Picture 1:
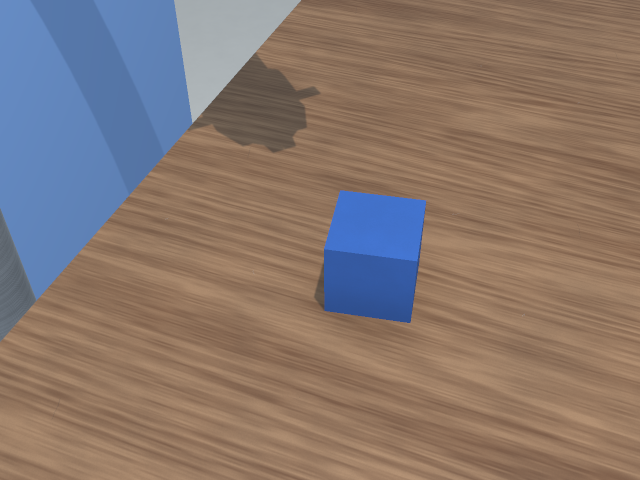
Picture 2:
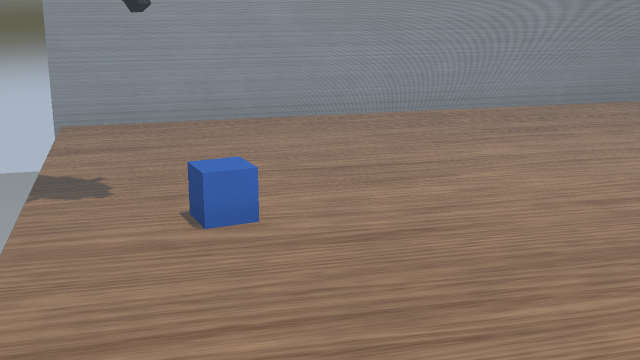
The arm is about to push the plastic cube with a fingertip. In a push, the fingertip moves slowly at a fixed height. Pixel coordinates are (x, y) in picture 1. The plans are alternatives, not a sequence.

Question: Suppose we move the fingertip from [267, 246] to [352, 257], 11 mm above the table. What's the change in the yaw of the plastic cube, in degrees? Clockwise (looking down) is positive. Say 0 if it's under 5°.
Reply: 28

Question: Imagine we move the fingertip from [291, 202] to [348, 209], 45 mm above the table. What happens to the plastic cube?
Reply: It slides, and turns clockwise by about 20° (seen from above).

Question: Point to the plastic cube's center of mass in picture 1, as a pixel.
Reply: [374, 256]
